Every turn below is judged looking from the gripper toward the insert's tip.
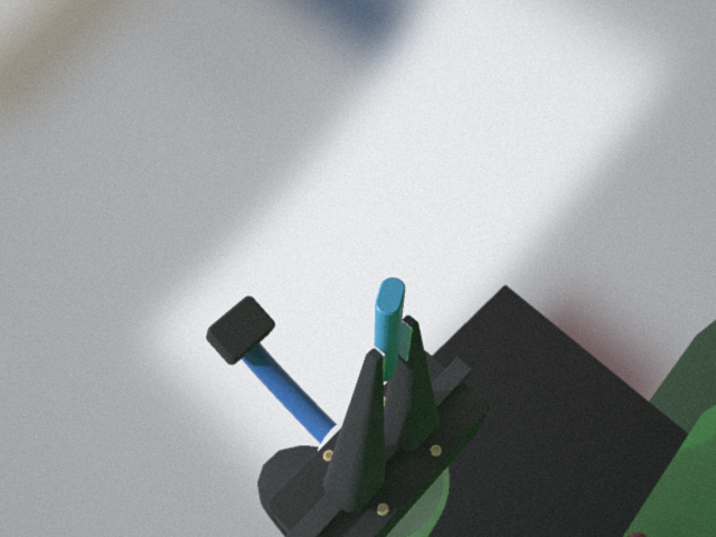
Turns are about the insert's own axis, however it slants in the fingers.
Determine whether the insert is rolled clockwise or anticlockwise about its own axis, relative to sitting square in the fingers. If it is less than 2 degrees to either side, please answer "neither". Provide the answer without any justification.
Clockwise
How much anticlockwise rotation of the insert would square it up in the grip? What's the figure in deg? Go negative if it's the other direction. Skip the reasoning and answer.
28.3
